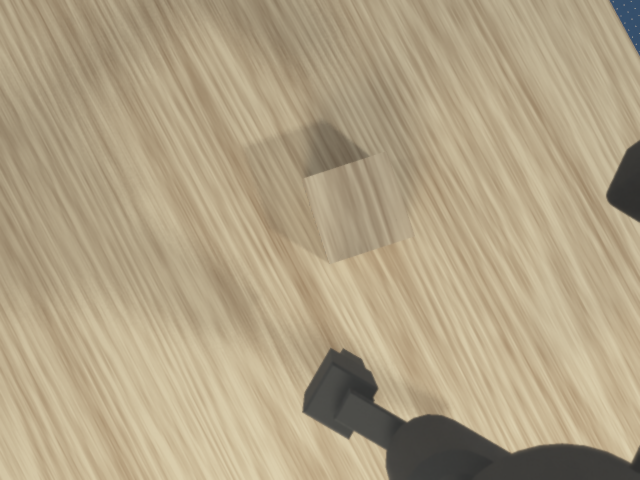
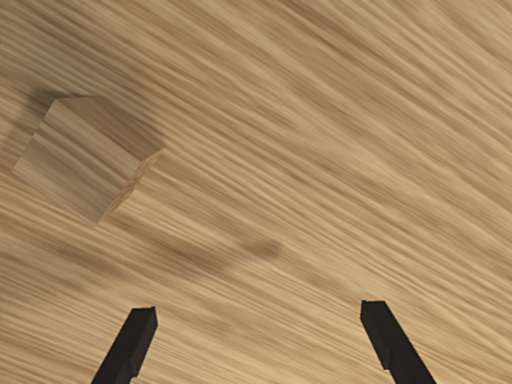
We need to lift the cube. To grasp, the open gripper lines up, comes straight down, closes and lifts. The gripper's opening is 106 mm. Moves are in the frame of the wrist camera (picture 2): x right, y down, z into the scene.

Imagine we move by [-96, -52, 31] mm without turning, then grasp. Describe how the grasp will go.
It slips out as the fingers close.

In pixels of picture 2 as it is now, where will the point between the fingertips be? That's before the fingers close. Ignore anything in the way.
[104, 208]

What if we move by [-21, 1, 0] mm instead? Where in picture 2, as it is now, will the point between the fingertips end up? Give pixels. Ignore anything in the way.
[218, 313]

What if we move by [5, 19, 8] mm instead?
[266, 341]

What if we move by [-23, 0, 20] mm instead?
[219, 298]

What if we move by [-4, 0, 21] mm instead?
[251, 297]

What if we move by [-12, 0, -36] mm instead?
[229, 348]

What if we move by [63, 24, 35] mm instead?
[356, 327]

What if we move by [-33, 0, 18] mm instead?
[201, 299]
